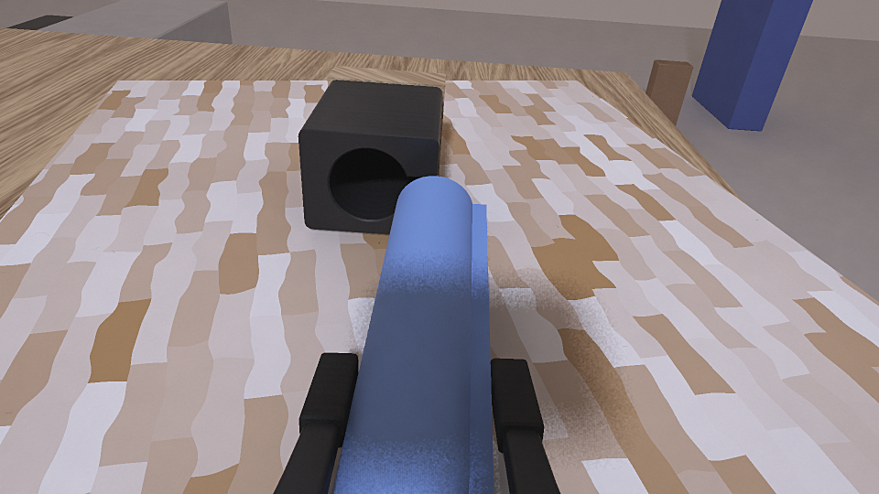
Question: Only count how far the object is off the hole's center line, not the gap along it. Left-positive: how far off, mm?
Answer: -23.8 mm
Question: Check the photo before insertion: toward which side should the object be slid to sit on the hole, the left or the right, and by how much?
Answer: The left, 23.8 mm
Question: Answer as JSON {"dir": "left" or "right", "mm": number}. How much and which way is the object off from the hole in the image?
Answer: {"dir": "right", "mm": 23.8}
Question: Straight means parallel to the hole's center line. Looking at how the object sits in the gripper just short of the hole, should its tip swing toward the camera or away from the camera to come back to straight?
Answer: Its tip should swing 2.9° away from the camera.
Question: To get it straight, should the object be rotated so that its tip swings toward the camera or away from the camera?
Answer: Away from the camera
